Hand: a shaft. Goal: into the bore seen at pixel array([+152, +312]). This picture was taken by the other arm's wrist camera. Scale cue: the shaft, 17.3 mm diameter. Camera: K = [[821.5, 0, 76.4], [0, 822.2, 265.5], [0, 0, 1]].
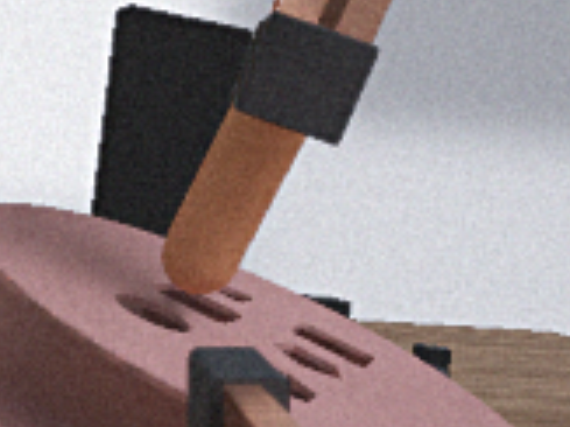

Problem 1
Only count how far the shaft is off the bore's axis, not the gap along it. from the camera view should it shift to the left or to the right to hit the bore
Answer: to the left
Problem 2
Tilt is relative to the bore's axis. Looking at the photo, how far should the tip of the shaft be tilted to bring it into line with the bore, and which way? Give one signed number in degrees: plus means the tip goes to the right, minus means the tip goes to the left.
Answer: 3°
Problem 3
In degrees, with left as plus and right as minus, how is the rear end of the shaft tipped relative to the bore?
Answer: -3°
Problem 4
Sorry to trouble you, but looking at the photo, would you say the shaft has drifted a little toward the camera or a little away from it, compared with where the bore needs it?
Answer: away
